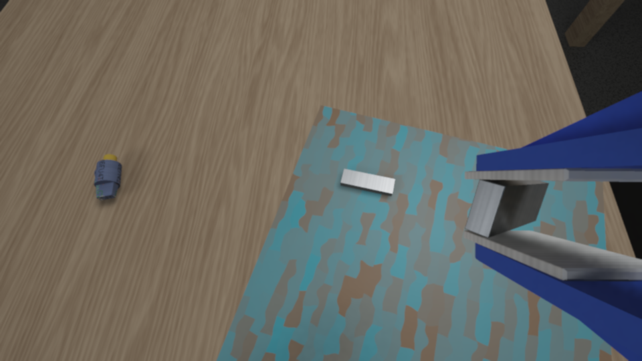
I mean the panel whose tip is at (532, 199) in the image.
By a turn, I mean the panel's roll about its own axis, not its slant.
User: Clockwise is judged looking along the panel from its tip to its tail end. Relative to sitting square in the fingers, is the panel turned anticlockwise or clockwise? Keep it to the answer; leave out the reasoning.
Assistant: anticlockwise
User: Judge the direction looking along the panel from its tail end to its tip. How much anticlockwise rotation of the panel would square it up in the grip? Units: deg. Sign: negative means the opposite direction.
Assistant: 15
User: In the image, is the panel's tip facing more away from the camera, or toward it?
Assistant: away
